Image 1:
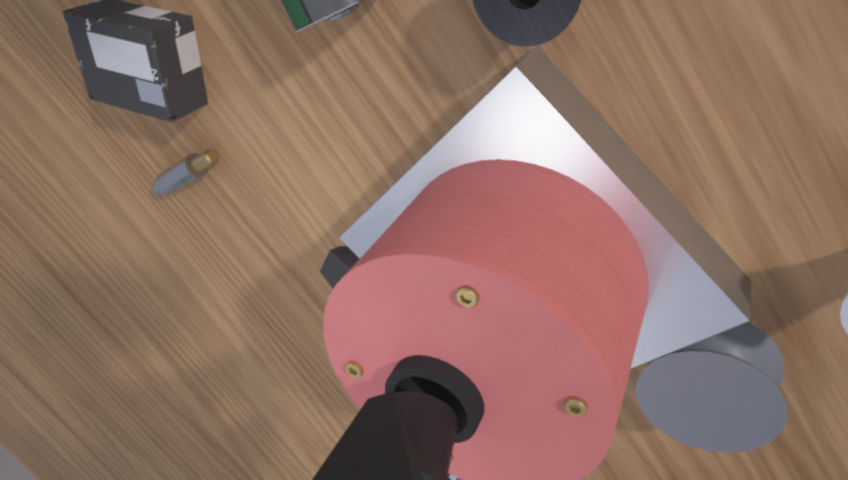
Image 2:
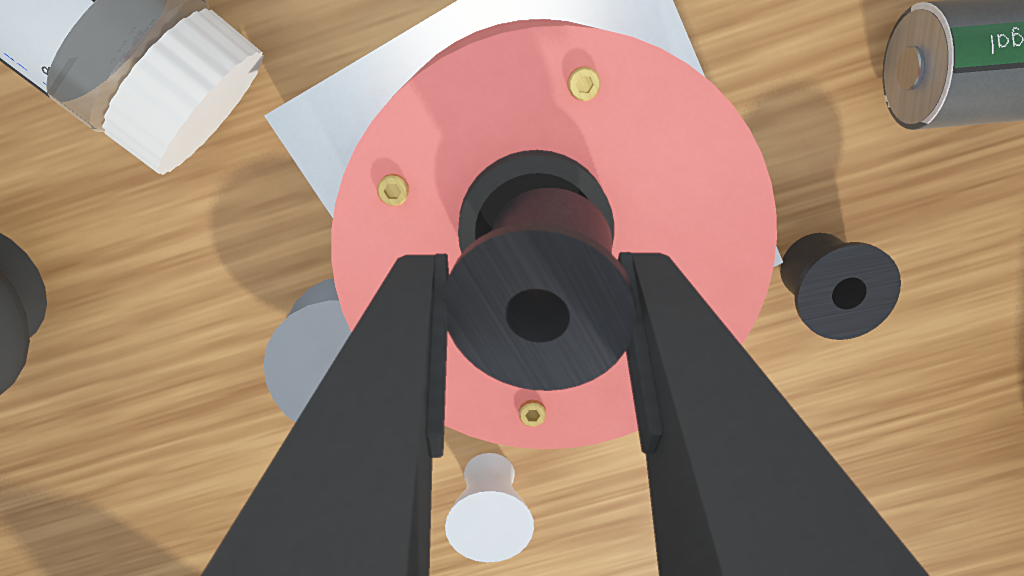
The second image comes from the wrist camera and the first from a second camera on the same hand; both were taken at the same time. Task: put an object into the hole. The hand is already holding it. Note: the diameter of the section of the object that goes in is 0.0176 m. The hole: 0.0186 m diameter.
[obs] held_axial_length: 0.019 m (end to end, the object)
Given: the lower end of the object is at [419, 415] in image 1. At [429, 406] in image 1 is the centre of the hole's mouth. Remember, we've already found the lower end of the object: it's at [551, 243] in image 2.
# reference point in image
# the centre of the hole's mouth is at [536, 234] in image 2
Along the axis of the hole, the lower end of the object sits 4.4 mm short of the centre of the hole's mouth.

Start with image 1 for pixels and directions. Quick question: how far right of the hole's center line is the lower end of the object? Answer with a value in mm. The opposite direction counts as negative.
-1.1
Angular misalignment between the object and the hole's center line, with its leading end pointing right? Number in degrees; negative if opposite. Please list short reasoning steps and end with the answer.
Leading end at [419, 415]
10 mm back along its center line: [409, 455]
If it were straight, that would be at [399, 450]
The difference has a component of 11.6 px right
At about 4.76 px/mm, that's 11.6 / 4.76 = 2.4 mm
Its tail end leans asin(2.4 / 10) = 14° that way, so its leading end points left
So: -14
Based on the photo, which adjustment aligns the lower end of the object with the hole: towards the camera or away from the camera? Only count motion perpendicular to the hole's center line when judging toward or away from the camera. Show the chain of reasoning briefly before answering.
Image 1: leading end at [419, 415], hole at [429, 406]
Image 2: leading end at [551, 243], hole at [536, 234]
Let g be the gap along the axis, d the offset away from image 1's camera, and s the offset to the right in image 1
s ≈ -1.1 mm
In image 1 it looks 2.8 mm out along the axis: 0.82 g + 0.57 d = 2.8
In image 2 it looks 1.8 mm out along the axis: 0.31 g - 0.76 d + 0.58 s = 1.8
Solving: g = 4.4 mm, d = -1.4 mm
So: Away
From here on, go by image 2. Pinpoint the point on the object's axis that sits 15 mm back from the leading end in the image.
[540, 299]
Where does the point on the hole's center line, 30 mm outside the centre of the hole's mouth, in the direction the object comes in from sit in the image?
[554, 315]
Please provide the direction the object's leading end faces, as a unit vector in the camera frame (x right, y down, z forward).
[0.14, -0.53, 0.84]
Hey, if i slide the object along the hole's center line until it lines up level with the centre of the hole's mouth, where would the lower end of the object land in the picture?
[548, 234]
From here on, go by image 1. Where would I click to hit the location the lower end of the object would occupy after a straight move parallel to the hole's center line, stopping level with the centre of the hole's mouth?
[427, 401]
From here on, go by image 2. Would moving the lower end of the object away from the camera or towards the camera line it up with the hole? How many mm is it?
Towards, 0.5 mm
